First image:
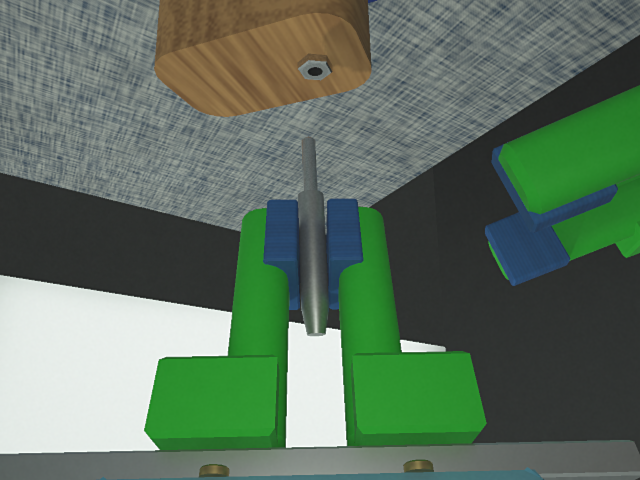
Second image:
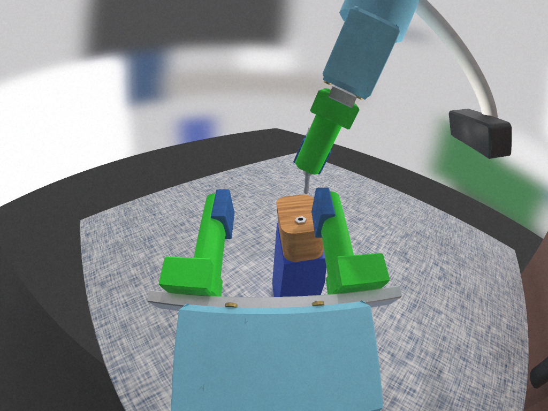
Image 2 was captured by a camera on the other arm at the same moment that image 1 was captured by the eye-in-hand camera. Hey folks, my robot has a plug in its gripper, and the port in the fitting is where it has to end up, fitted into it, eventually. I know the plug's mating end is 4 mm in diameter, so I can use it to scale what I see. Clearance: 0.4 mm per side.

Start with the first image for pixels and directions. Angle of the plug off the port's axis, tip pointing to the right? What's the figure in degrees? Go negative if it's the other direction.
-1.4
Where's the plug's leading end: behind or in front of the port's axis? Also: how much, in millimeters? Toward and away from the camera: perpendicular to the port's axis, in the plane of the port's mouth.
4.8 mm in front
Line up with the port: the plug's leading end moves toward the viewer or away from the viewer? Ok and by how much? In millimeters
4.8 mm away
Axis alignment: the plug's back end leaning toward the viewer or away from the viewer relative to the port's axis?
toward
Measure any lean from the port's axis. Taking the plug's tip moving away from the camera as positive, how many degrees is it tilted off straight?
6.0°
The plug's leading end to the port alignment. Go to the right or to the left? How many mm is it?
2.4 mm right
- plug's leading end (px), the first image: (308,139)
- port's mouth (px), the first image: (315,71)
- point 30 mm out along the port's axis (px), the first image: (316,160)
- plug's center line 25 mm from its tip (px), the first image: (311,219)
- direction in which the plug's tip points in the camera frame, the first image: [-0.04, -0.93, 0.36]
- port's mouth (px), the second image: (300,219)
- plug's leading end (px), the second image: (305,193)
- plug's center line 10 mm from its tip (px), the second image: (306,182)
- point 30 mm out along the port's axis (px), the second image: (299,189)
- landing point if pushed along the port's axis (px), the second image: (306,218)
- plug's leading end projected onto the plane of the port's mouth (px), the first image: (307,62)
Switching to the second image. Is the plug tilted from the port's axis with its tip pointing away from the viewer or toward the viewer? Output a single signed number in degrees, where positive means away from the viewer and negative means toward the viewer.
+2.5
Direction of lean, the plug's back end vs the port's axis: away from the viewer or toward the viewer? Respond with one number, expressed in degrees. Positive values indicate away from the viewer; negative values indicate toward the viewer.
-2.5
